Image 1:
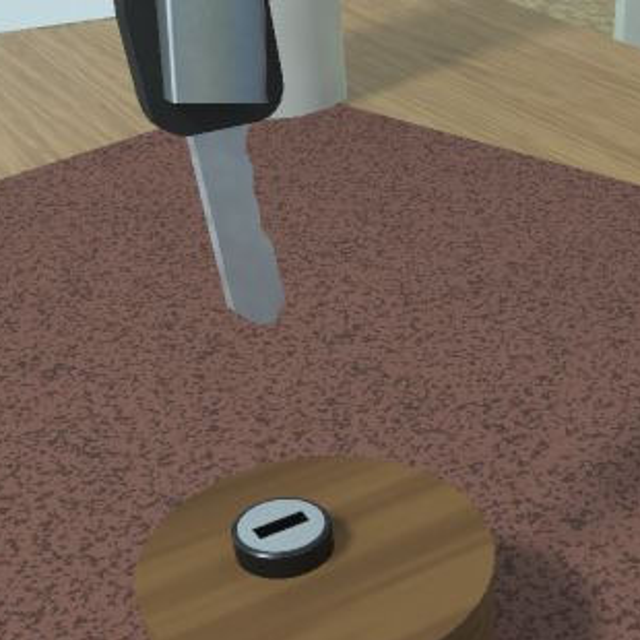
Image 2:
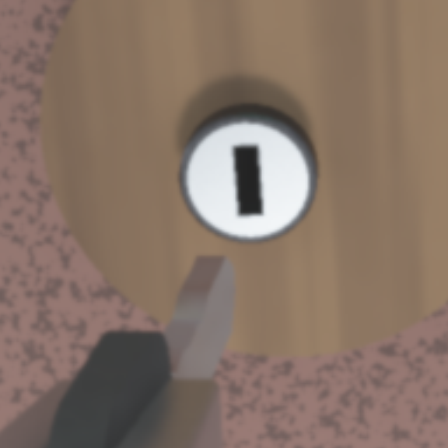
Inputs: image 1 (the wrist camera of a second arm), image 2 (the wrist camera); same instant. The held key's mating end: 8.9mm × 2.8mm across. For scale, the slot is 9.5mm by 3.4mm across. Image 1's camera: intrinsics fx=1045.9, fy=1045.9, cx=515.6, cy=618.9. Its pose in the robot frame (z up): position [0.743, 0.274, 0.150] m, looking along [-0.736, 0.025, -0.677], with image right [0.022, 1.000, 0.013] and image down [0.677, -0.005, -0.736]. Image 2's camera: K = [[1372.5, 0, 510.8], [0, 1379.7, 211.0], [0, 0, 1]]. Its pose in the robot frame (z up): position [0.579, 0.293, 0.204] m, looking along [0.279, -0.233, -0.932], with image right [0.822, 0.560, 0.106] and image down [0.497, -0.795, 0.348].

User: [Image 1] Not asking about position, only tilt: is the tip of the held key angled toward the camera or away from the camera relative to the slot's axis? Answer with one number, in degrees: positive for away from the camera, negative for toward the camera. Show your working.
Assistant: If it were straight, the held key would be seen about 64° from end-on
It's seen about 70° from end-on
Its rear end leans 70 - 64 = 6° away from the camera, so its tip points toward the camera
=> -6
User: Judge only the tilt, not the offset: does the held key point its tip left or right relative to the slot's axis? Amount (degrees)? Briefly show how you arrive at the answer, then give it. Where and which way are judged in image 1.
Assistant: Tip at [263, 320]
20 mm back along its center line: [232, 180]
If it were straight, that would be at [241, 184]
The difference has a component of 8.3 px left
At about 7.46 px/mm, that's 8.3 / 7.46 = 1.1 mm
Its rear end leans asin(1.1 / 20) = 3° that way, so its tip points right
=> right, 3°
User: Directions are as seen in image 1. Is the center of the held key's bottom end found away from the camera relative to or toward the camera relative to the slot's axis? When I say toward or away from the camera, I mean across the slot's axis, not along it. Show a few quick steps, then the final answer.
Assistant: Image 1: tip at [263, 320], slot at [281, 525]
Image 2: tip at [220, 278], slot at [248, 180]
Let g be the gap along the axis, d the offset away from image 1's camera, and s the offset to the right in image 1
s ≈ 2.6 mm
In image 1 it looks 30.4 mm out along the axis: 0.8 g + 0.6 d - 0.01 s = 30.4
In image 2 it looks -0.6 mm across the axis (right is positive): -1.0 d + 0.09 s = -0.6
Solving: g = 37.4 mm, d = 0.8 mm
=> away
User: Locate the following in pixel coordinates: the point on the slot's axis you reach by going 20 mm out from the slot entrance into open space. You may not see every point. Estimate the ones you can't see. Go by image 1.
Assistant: [263, 425]
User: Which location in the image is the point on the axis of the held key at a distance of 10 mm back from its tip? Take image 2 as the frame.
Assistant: [198, 322]
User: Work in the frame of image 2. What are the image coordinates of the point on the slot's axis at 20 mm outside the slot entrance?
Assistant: [235, 239]
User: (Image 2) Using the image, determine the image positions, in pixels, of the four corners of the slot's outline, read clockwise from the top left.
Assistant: [231, 144], [259, 143], [264, 215], [237, 216]
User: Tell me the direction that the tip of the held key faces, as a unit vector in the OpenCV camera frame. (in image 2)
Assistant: [0.01, -0.37, 0.93]
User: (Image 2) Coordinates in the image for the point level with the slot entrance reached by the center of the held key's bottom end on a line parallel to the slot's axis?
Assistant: [247, 160]
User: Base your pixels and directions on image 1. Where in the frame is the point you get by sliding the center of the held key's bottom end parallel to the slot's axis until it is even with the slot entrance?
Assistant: [295, 520]
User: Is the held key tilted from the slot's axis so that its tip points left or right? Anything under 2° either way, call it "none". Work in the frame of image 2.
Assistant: right
